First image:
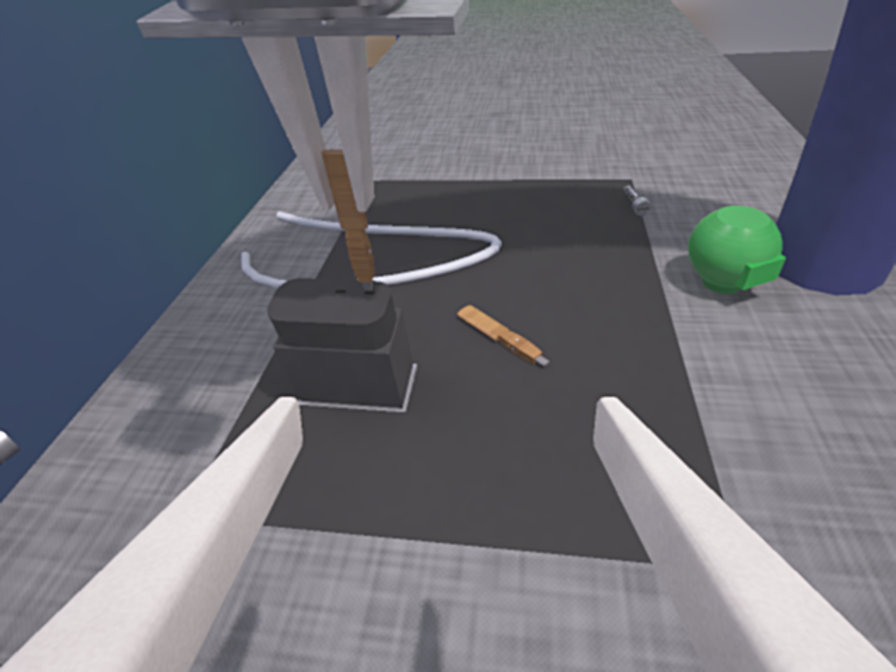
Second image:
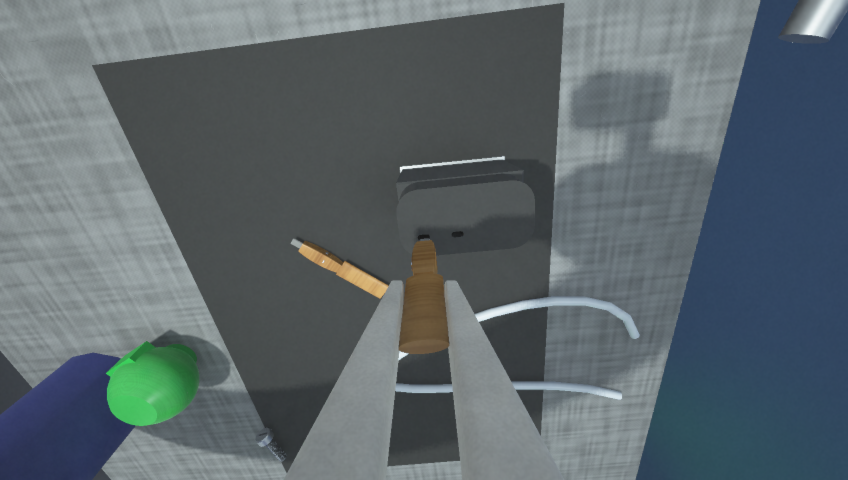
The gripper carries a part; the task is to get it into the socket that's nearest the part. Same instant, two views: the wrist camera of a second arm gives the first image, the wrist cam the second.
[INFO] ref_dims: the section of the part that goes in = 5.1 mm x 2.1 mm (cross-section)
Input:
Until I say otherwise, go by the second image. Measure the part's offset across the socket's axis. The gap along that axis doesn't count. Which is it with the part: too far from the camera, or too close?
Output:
Too far from the camera, 1.1 mm.
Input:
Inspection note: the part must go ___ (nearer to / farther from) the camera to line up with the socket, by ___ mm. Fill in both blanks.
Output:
Nearer to, 1.1 mm
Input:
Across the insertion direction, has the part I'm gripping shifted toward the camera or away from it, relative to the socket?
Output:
It has shifted away from the camera.
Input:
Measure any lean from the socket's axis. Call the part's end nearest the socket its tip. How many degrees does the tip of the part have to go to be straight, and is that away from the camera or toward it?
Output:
2°, away from the camera
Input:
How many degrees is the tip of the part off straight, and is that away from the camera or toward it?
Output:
2°, toward the camera
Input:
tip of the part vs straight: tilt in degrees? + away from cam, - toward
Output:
-2°
